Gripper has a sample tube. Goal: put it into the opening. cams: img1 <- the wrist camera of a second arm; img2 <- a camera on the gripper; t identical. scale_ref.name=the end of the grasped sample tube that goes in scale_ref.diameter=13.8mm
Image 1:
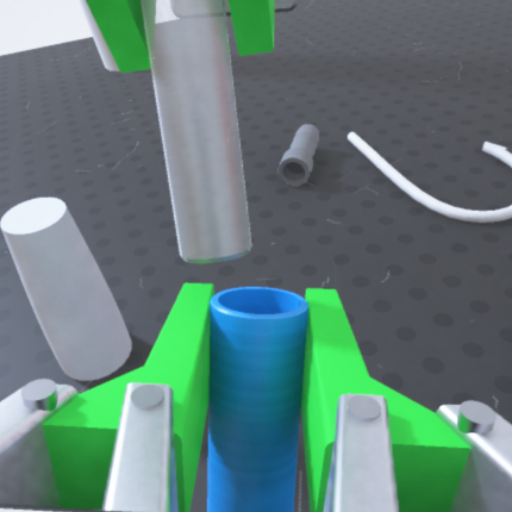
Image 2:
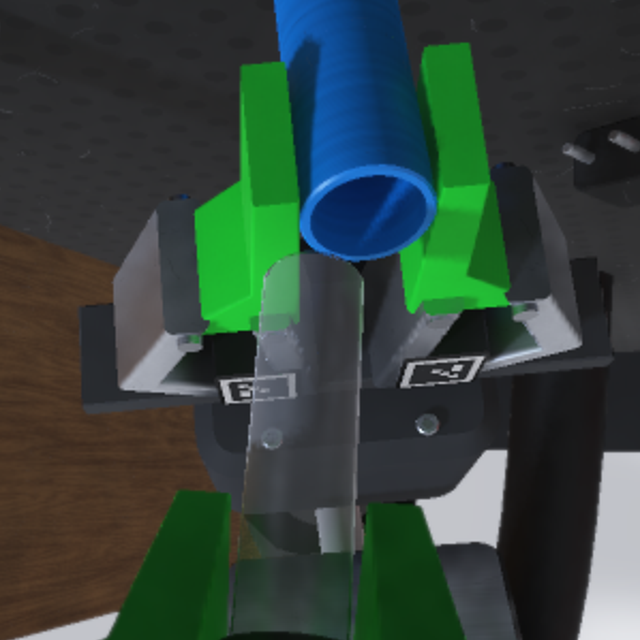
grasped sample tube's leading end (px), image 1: (216, 255)
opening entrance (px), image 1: (259, 300)
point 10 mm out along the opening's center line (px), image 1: (261, 250)
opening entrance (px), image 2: (368, 218)
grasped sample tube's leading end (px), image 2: (313, 280)
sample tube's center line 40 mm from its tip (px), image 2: (295, 553)
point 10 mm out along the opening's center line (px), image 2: (377, 275)
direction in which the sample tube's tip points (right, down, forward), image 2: [0.08, -0.91, 0.40]
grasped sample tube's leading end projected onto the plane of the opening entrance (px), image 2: (307, 228)
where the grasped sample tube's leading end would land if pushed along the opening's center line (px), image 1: (215, 299)

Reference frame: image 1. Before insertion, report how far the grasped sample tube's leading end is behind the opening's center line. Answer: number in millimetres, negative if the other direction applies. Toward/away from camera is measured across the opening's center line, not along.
-0.5

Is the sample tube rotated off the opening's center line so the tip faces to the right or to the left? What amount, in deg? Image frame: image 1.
right, 9°
